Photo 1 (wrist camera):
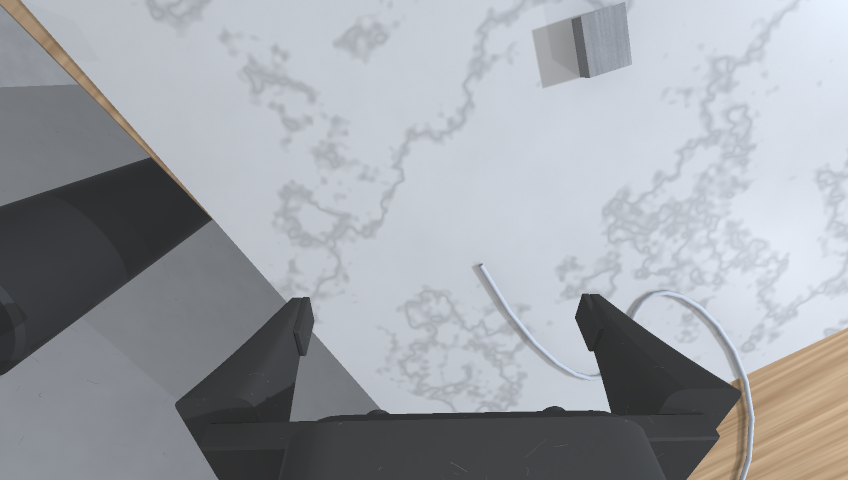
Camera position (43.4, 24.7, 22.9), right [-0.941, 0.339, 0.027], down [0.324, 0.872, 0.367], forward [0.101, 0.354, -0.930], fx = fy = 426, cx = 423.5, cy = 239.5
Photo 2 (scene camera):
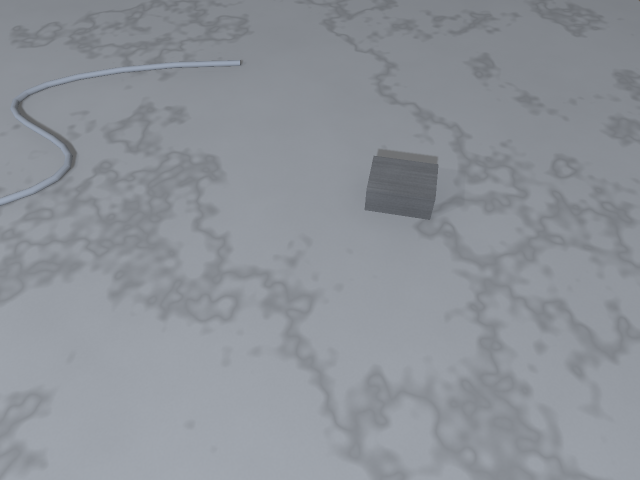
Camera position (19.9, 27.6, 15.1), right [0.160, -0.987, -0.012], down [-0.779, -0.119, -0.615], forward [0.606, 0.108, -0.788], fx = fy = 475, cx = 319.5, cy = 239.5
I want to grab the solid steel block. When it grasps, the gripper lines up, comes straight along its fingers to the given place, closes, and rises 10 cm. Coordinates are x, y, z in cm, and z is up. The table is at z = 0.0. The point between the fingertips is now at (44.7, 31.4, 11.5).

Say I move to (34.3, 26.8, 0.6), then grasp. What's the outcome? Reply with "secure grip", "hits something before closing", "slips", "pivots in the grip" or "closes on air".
secure grip

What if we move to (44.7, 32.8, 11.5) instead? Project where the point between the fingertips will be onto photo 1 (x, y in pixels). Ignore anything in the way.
(460, 342)

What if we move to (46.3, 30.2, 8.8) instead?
(389, 253)

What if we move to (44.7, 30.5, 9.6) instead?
(433, 255)

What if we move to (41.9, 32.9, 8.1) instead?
(521, 269)

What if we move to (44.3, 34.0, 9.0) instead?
(473, 325)

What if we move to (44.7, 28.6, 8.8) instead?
(413, 198)

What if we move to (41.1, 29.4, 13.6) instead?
(570, 235)

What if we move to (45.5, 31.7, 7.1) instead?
(421, 263)
